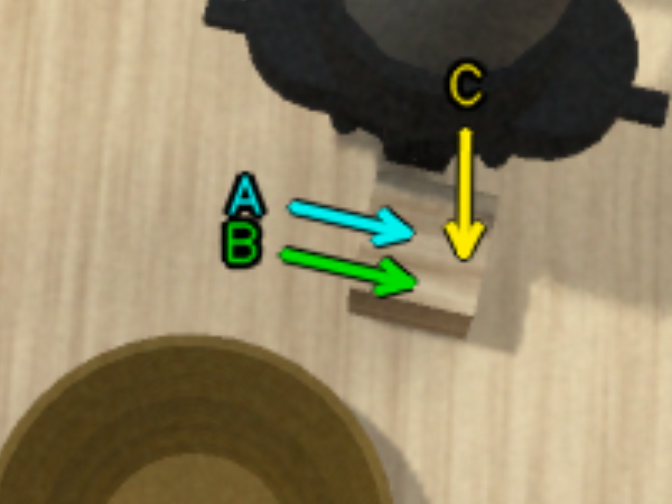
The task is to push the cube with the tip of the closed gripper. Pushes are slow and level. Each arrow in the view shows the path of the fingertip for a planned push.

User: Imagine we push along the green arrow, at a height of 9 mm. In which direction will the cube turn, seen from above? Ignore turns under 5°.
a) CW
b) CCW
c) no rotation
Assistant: b
